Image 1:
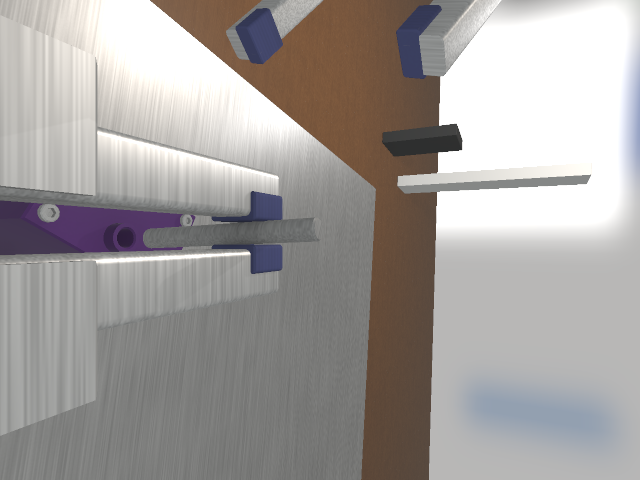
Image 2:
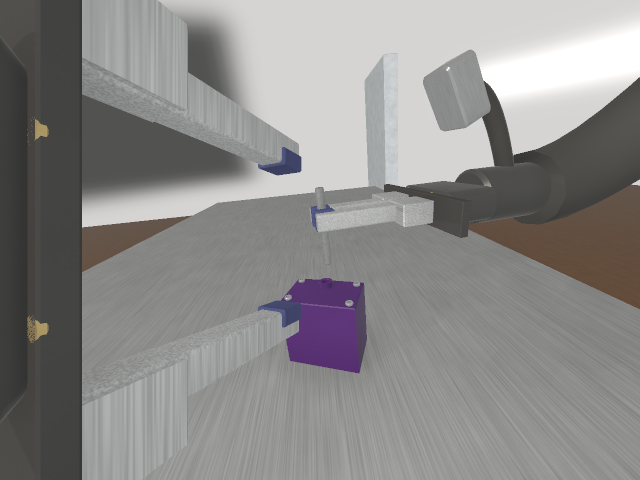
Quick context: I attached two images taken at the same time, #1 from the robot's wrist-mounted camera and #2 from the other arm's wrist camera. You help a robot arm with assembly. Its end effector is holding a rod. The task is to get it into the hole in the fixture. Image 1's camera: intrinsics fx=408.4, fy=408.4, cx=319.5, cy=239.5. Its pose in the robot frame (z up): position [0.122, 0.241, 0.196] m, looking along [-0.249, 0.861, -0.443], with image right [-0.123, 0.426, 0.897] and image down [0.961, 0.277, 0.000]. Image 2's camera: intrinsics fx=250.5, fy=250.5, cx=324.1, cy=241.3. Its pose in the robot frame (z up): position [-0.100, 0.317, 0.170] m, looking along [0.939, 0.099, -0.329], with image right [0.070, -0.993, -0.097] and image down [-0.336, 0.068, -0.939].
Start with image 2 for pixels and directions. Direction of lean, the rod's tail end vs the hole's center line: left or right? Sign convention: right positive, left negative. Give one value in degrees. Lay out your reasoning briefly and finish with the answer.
Tip at [327, 263]
50 mm back along its center line: [321, 205]
If it were straight, that would be at [322, 205]
The difference has a component of 0.8 px left
At about 1.28 px/mm, that's 0.8 / 1.28 = 0.6 mm
Its tail end leans asin(0.6 / 50) = 1° that way, so its tip points right
Answer: -1

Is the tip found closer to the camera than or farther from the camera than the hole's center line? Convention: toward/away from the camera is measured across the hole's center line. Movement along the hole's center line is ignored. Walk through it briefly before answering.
Image 2: tip at [327, 263], hole at [325, 280]
Image 1: tip at [149, 238], hole at [126, 238]
Let g be the gap along the axis, d the offset away from image 2's camera, and s the offset to the right in image 2
s ≈ 3.3 mm
In image 2 it looks 14.2 mm out along the axis: 0.88 g + 0.47 d = 14.2
In image 1 it looks 0.2 mm across the axis (down is positive): 0.98 d - 0.18 s = 0.2
Solving: g = 15.7 mm, d = 0.8 mm
Answer: farther

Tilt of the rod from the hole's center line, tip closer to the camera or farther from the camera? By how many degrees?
2° farther

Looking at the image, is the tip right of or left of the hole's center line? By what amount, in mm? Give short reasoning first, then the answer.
Tip at [327, 263], hole at [325, 280]
Gap along the axis ≈ 15.7 mm
Pushed straight in, it lands at [329, 280]
Its miss has a component of 3.8 px right
Scale that way ≈ 1.15 px/mm
Offset = 3.8 / 1.15 = 3.3 mm
Answer: 3.3 mm right
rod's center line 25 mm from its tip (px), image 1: [207, 235]
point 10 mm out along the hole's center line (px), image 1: [145, 238]
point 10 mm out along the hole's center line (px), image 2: [324, 270]
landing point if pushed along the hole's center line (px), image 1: [118, 238]
